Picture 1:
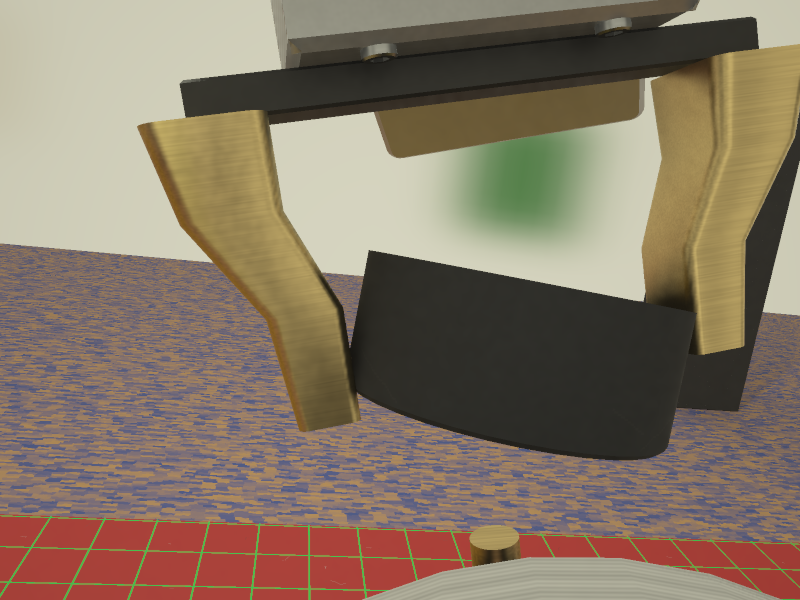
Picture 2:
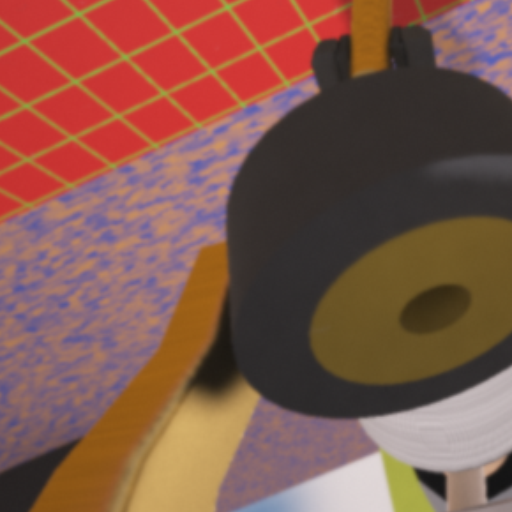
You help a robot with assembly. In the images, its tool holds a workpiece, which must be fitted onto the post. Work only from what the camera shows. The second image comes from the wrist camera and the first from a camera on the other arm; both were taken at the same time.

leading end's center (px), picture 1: [500, 408]
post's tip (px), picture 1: [494, 537]
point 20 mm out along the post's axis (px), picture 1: [483, 427]
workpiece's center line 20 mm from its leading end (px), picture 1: [524, 287]
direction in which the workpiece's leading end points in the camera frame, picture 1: [-0.19, 0.98, 0.06]
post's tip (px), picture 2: [371, 86]
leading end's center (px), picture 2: [392, 204]
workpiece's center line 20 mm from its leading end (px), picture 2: [433, 303]
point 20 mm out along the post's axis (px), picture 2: [369, 168]
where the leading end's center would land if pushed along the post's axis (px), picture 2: [390, 101]
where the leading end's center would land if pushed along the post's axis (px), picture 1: [513, 548]
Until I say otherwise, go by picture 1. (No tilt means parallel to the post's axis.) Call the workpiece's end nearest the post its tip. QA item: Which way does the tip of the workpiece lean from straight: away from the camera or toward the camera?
The tip leans 8° toward the camera.
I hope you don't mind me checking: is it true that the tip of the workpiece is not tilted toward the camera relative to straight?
No
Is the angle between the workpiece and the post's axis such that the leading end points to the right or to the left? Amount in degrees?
left, 17°
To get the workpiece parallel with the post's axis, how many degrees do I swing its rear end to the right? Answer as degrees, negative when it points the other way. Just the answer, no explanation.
-17
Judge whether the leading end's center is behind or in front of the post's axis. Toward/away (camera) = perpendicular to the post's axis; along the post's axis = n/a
in front
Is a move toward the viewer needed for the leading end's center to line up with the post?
no
